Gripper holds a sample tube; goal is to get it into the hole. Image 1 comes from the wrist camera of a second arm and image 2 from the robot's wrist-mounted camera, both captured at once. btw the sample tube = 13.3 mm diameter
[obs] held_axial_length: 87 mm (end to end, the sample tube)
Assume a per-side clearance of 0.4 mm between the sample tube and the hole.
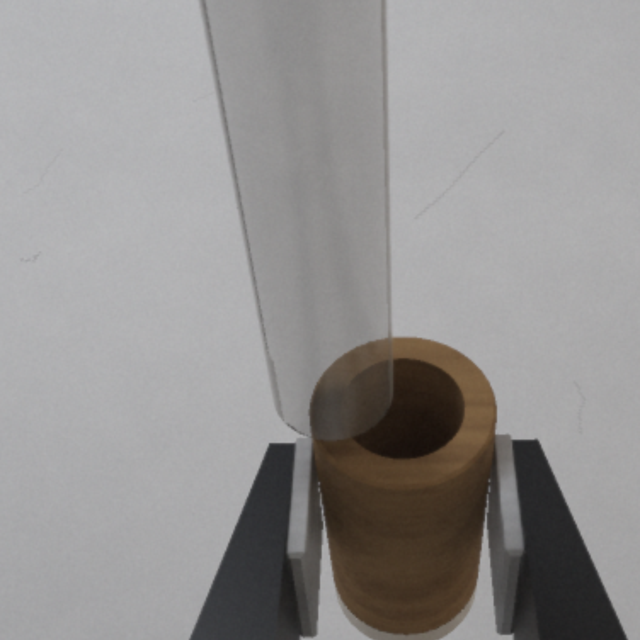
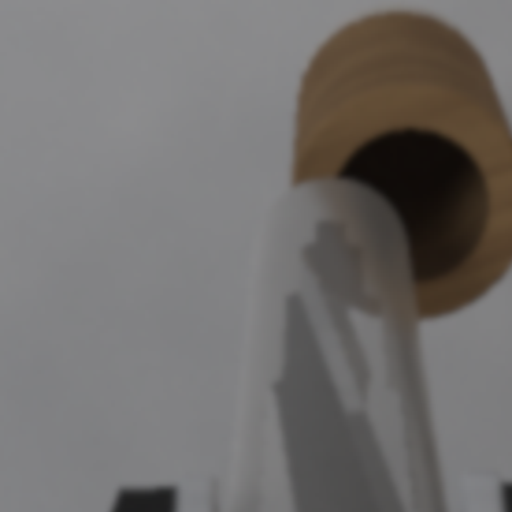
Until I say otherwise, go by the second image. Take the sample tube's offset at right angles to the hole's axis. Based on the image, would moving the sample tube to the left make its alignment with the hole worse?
Yes
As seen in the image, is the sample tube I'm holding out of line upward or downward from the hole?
downward
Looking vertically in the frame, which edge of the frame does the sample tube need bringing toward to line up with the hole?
The top edge
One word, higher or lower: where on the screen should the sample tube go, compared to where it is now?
higher
